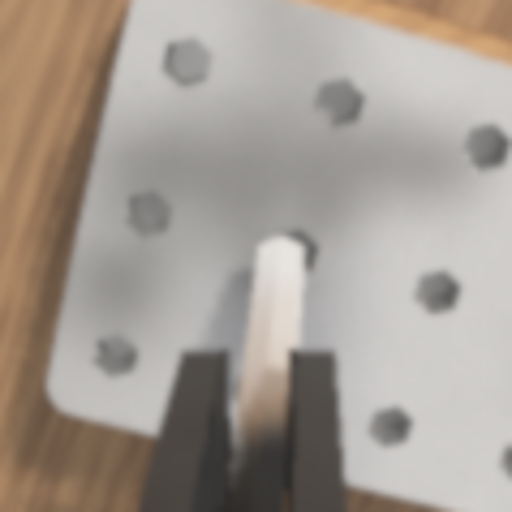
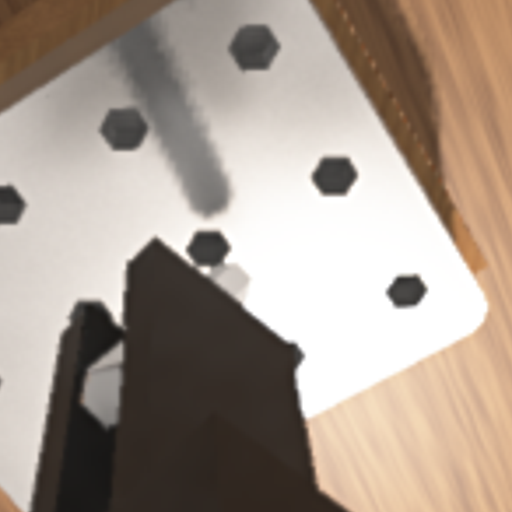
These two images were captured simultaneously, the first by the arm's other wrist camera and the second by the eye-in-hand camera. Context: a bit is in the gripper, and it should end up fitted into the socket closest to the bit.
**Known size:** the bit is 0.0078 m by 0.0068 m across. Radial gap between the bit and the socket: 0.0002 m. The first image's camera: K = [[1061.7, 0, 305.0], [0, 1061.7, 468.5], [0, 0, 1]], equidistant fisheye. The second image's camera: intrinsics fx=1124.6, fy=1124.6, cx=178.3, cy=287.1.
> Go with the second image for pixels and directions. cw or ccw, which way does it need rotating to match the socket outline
cw
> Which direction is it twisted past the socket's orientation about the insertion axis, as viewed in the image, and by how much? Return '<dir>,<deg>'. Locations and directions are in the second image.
counterclockwise,16
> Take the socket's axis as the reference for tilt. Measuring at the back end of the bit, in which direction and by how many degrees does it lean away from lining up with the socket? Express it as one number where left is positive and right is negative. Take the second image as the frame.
+13°
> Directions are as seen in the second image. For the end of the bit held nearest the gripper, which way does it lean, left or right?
left
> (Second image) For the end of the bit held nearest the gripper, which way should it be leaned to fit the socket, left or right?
right
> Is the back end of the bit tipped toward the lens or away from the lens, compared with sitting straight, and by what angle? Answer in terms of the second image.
Toward the lens, 18°
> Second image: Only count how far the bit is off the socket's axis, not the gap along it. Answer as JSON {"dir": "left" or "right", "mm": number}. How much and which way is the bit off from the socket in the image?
{"dir": "right", "mm": 3.4}
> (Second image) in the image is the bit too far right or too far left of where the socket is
too far right
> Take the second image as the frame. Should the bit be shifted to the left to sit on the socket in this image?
Yes
